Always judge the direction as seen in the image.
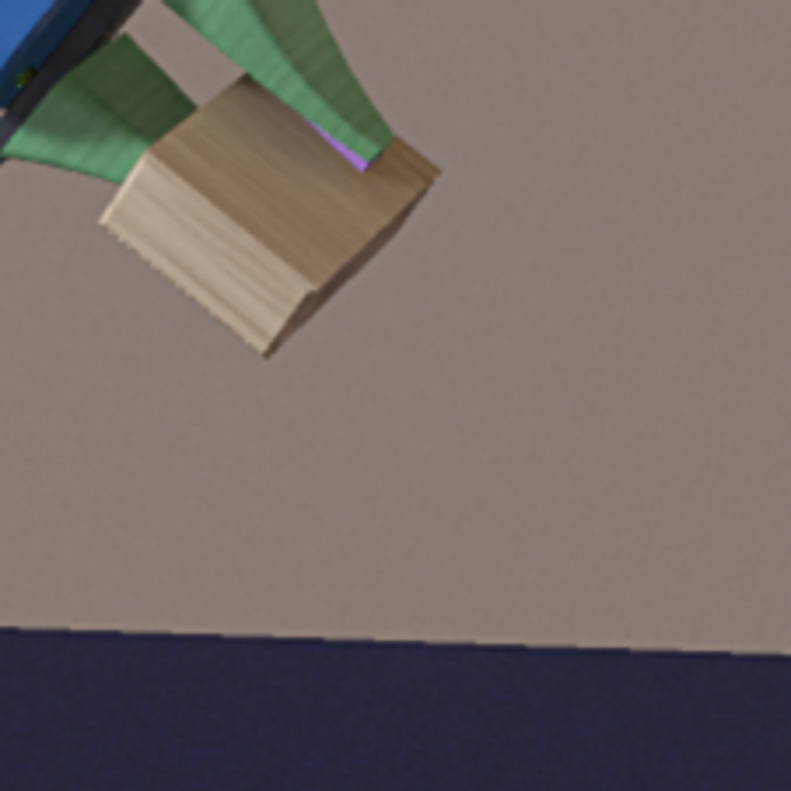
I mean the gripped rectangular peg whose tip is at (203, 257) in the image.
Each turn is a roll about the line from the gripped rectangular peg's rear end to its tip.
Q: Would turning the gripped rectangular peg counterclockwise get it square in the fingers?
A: no
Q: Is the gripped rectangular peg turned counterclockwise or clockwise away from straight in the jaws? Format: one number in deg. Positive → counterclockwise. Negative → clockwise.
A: 6
